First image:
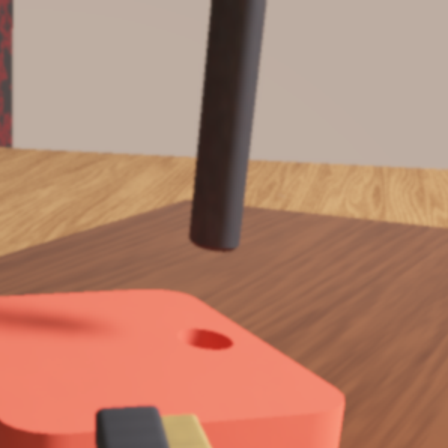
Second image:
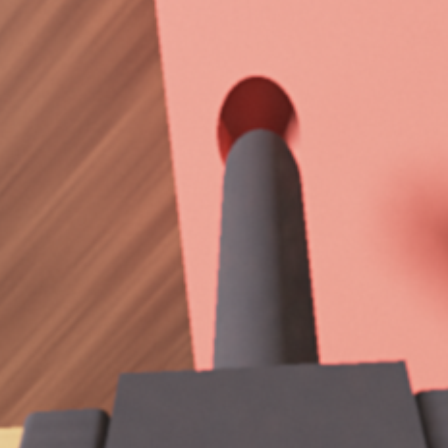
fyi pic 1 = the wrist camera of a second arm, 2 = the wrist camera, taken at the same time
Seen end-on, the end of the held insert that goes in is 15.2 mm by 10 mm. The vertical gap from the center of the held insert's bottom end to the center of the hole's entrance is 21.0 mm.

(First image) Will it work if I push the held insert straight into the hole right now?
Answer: Yes. It's lined up and straight, so guide it straight in.
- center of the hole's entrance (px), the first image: (205, 339)
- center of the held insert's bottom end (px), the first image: (213, 245)
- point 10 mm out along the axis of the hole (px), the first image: (208, 295)
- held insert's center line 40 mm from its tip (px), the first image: (233, 47)
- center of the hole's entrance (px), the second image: (258, 136)
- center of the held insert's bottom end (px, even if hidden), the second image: (262, 187)
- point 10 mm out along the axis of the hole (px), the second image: (260, 159)
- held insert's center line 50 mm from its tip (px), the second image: (266, 371)
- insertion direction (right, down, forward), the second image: [-0.02, -0.51, 0.86]
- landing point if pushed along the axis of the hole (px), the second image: (258, 136)
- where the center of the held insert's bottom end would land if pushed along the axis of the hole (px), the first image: (205, 338)
